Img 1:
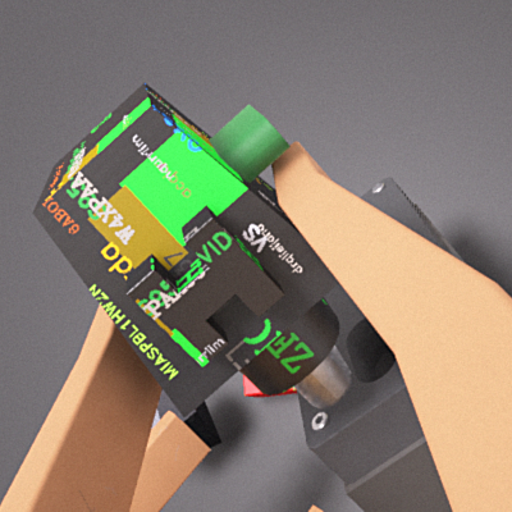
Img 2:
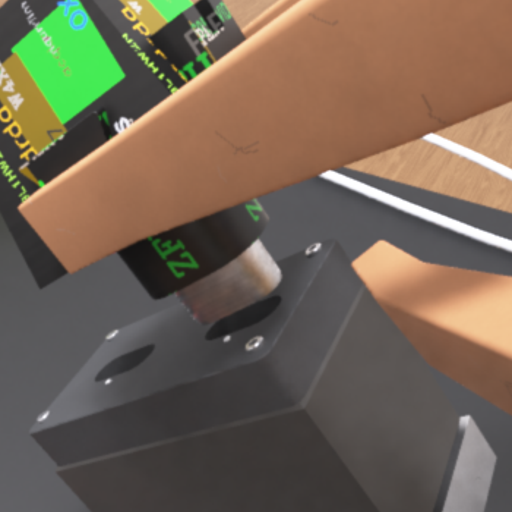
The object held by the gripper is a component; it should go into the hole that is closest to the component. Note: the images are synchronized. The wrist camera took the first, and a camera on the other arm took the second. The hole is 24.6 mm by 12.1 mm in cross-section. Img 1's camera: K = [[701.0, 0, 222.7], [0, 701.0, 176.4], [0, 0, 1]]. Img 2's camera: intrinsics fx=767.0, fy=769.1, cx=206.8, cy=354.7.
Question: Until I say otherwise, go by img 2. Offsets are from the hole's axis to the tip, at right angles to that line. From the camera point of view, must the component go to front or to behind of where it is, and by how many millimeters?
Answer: To behind, 14.7 mm
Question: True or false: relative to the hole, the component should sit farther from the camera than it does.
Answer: True
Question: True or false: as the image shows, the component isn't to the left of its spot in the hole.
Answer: True
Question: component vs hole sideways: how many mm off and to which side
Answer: 2.1 mm, right
